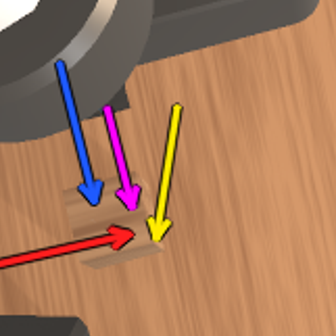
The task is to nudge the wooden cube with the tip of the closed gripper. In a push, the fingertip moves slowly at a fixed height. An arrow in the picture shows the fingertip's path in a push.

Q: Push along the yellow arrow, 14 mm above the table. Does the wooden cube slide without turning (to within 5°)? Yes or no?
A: No

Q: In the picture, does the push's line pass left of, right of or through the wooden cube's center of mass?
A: Right of it

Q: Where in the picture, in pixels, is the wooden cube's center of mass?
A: [114, 221]

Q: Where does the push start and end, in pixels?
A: From [177, 107] to [156, 237]
